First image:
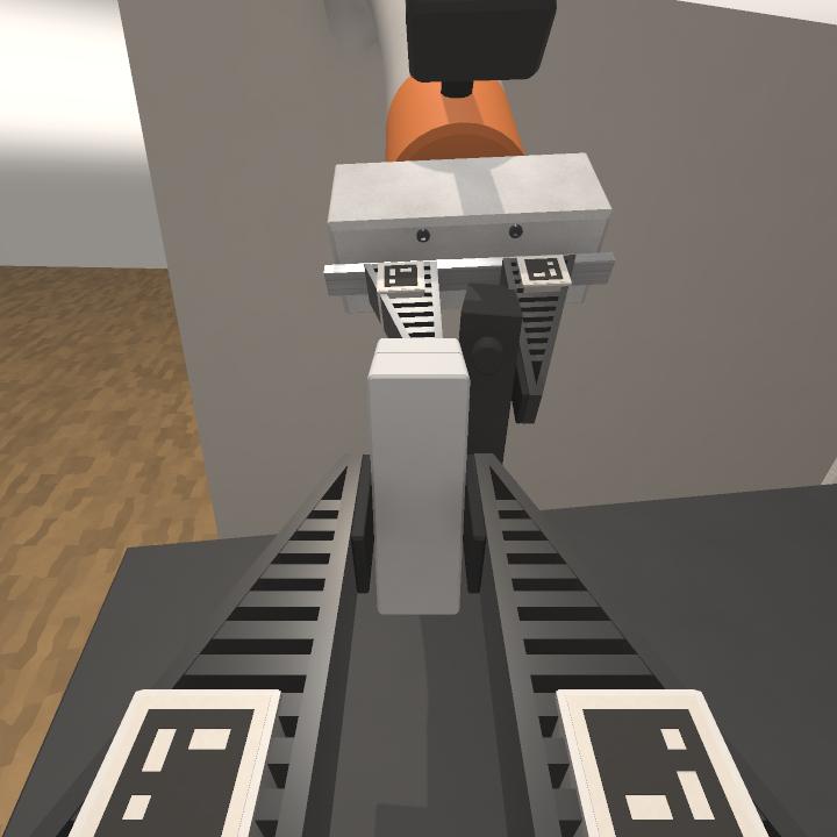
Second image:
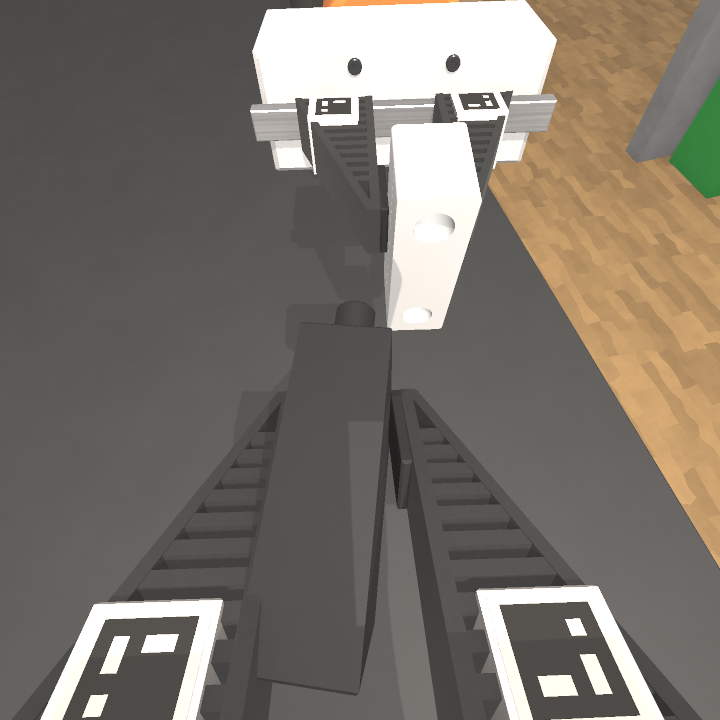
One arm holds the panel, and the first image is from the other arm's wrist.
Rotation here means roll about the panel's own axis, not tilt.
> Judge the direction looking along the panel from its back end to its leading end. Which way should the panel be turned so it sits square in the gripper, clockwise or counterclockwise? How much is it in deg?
5.1 degrees clockwise
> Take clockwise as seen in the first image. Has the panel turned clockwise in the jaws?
Yes
